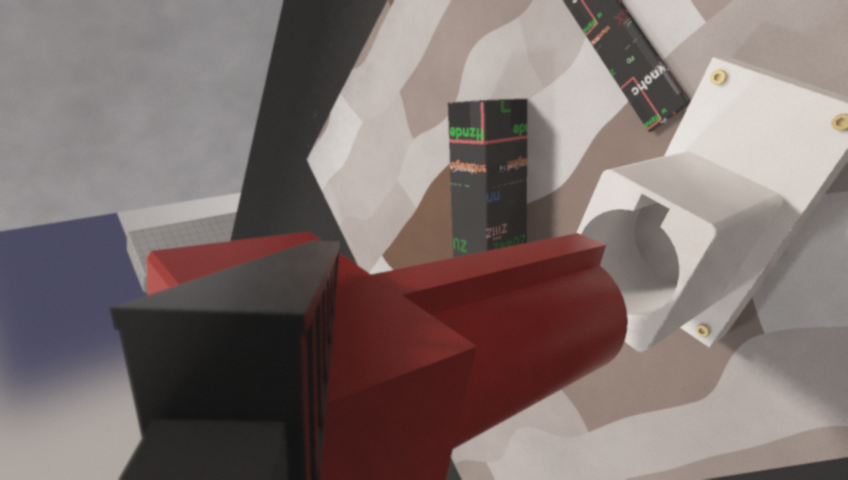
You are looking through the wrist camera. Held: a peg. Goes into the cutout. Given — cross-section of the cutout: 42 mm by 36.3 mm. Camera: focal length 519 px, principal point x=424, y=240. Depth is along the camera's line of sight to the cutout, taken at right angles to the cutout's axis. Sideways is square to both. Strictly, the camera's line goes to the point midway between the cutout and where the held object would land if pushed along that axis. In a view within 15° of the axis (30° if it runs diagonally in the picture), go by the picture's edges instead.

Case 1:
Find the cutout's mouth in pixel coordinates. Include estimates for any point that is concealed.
x=624, y=262
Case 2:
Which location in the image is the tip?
x=570, y=311
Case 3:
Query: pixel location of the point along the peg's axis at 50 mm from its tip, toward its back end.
x=453, y=356
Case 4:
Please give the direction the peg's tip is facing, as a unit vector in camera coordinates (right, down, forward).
[0.74, -0.12, 0.67]
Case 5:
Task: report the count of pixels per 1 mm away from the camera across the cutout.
2.6
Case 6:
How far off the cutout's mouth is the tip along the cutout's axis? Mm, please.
32 mm
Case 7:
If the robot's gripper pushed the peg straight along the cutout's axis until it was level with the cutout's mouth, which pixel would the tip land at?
x=625, y=283
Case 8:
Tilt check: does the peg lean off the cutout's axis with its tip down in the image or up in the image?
Down
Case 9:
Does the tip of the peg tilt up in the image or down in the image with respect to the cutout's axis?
Down
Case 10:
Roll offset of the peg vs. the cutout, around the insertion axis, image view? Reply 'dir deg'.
ccw 11
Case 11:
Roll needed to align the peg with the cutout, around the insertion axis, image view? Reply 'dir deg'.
cw 11
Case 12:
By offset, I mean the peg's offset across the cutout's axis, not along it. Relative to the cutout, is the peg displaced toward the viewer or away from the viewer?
Away from the viewer
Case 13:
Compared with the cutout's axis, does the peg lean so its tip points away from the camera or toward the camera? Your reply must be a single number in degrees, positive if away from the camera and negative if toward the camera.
5
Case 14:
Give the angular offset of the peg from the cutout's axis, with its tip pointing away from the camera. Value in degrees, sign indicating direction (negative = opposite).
5
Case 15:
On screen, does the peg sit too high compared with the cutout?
No
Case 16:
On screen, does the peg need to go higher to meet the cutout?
Yes
